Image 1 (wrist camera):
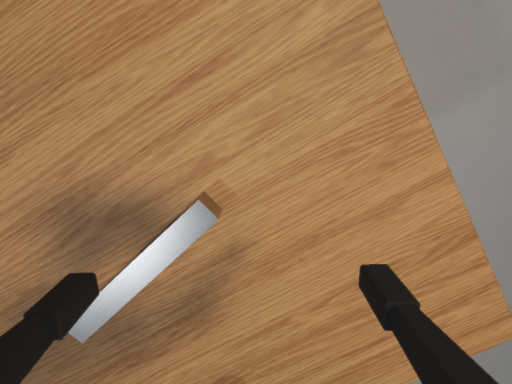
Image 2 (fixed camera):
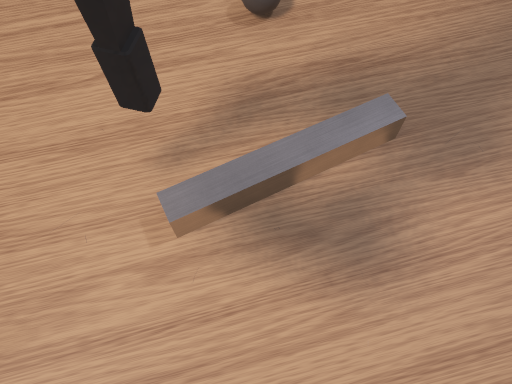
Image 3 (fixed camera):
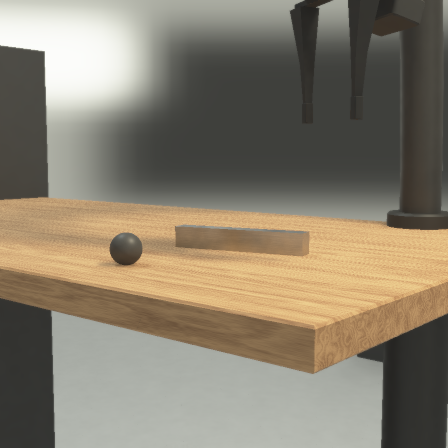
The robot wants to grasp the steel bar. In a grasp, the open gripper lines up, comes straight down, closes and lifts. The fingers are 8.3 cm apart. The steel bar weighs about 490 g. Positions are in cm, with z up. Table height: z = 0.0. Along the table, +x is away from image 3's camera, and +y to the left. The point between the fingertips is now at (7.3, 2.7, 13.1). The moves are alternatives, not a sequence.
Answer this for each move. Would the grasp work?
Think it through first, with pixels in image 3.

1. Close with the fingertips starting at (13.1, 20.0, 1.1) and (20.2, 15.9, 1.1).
Open fingertips: (155, 238) and (197, 231)
Their height above the table: 1.1 cm
Way in: clear.
Between the pads: nothing. They close 0.5 cm to the side of it.
Answer: No

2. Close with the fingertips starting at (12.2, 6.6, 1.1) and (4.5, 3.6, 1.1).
Open fingertips: (283, 239) and (322, 250)
Their height above the table: 1.1 cm
Way in: clear.
The fingers overlap it by 1.1 cm from their tips.
They meet a corner or a slope.
That's too steep for friction to hold.
Answer: No
